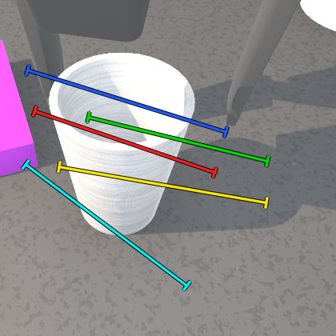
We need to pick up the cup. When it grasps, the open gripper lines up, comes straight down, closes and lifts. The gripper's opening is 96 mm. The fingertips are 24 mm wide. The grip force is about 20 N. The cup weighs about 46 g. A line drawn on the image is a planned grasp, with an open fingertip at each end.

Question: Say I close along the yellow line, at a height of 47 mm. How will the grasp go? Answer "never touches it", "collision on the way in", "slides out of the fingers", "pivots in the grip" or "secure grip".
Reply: collision on the way in
